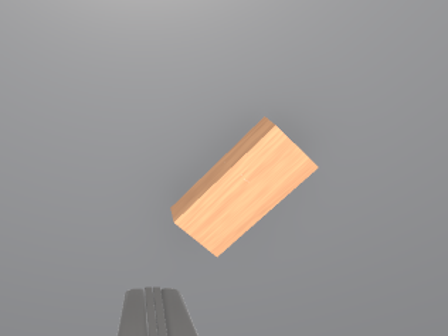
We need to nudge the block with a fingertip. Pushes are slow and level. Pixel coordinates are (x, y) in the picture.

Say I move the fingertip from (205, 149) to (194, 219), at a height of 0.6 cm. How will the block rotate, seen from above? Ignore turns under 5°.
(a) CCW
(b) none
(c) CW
a
